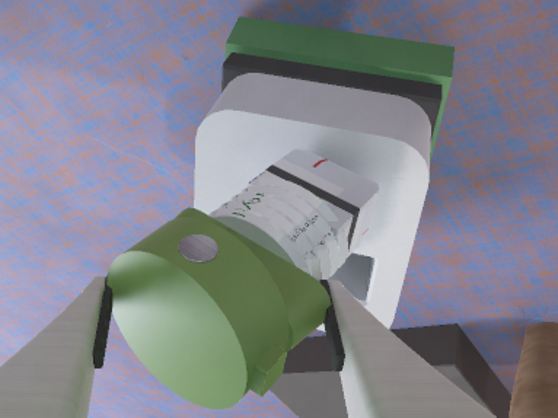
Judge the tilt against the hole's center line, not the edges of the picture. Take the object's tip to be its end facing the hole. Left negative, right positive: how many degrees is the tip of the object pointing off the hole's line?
21°
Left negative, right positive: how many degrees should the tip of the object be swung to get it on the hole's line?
-21°
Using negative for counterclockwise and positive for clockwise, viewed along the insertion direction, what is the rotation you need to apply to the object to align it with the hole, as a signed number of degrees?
-3°
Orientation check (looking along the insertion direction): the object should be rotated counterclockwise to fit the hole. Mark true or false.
True
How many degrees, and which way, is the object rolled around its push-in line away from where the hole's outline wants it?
3° clockwise.
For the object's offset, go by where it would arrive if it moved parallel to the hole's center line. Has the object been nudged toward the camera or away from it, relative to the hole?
Toward it
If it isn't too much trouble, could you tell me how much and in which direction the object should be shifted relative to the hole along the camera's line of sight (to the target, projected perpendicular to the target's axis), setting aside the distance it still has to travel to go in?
32.4 mm away from the camera
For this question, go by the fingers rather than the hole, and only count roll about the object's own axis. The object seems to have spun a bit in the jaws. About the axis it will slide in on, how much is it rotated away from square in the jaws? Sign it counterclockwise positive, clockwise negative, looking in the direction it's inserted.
-4°
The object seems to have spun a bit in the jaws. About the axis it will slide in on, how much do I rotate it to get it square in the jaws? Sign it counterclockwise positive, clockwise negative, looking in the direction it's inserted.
4°
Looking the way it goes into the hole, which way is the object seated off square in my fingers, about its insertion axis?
Clockwise
